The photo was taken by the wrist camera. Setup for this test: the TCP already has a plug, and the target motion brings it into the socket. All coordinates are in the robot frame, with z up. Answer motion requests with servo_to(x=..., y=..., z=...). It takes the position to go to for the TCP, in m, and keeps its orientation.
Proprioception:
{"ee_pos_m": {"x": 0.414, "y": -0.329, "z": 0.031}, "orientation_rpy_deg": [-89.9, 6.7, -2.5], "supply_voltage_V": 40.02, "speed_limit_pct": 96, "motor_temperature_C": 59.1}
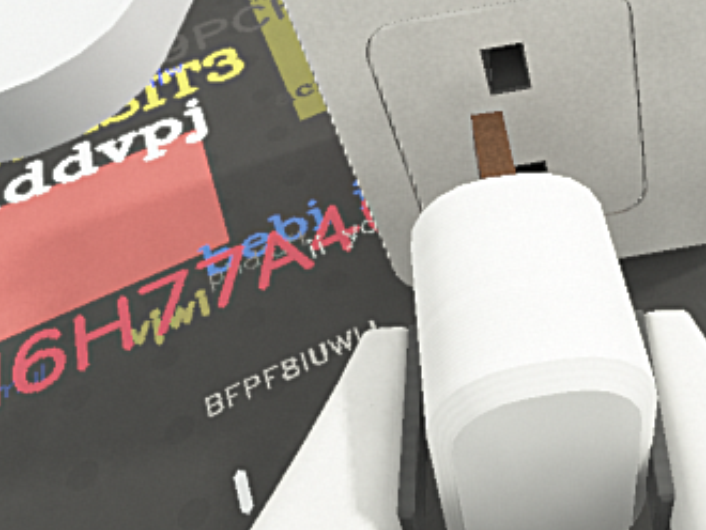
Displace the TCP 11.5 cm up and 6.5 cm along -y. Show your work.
Now at {"x": 0.414, "y": -0.329, "z": 0.031}
Move by {"x": 0.000, "y": -0.065, "z": 0.115}
x: 0.414 + 0.000 = 0.414
y: -0.329 - 0.065 = -0.394
z: 0.031 + 0.115 = 0.146
Answer: servo_to(x=0.414, y=-0.394, z=0.146)
